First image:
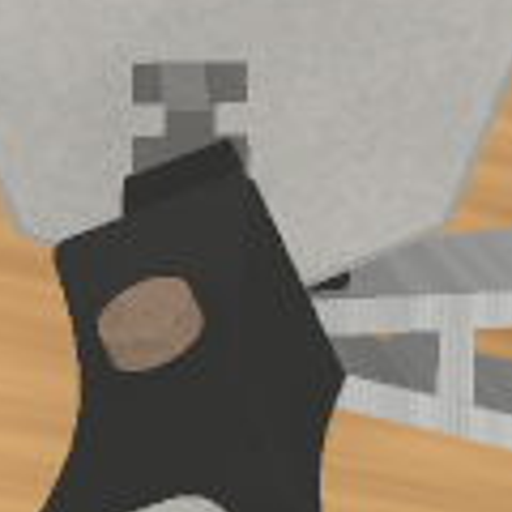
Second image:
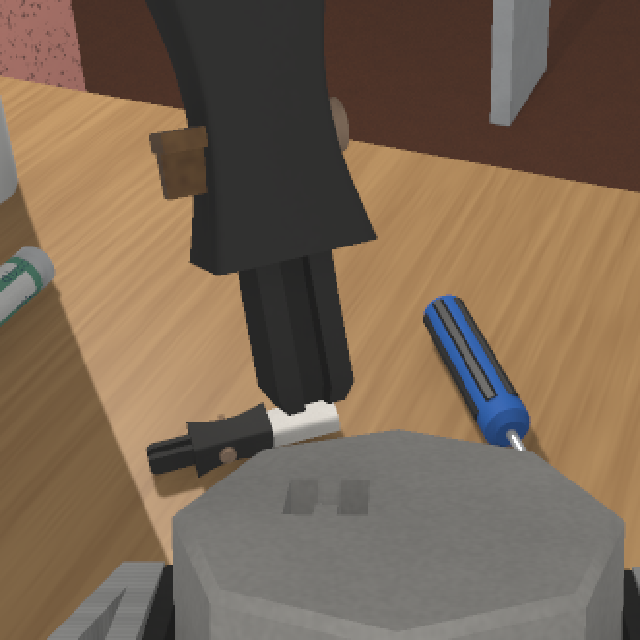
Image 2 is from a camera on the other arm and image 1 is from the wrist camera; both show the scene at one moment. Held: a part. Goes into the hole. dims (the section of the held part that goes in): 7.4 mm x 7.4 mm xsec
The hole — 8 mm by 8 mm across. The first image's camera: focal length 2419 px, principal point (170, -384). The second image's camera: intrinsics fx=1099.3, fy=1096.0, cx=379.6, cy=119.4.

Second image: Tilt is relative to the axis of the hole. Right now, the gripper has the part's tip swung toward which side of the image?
Right
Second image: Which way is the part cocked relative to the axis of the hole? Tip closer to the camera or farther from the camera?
closer
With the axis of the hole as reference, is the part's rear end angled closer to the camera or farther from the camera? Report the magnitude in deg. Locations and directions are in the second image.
farther, 3°
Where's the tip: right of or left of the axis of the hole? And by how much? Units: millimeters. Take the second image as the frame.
left, 1.9 mm
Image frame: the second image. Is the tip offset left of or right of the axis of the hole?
left
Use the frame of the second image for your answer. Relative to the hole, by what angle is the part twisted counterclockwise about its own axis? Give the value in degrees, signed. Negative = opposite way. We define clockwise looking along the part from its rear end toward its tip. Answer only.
23
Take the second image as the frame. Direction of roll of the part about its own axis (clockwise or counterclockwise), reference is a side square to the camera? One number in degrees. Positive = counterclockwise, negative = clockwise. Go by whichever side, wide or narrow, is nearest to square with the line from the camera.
16
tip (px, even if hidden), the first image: (199, 192)
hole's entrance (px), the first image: (190, 119)
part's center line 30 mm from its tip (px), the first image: (200, 473)
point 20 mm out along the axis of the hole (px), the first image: (205, 220)
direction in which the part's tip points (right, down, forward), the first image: [0.01, -0.27, 0.96]
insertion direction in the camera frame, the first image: [-0.04, -0.10, 0.99]
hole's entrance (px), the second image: (327, 496)
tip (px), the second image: (308, 401)
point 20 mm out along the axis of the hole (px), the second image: (327, 294)
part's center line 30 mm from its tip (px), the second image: (253, 93)
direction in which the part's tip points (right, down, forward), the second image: [0.17, 0.98, 0.04]
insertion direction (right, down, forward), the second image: [0.00, 1.00, 0.10]
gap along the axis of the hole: 9.6 mm
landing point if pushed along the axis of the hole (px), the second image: (308, 496)
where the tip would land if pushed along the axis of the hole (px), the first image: (192, 145)
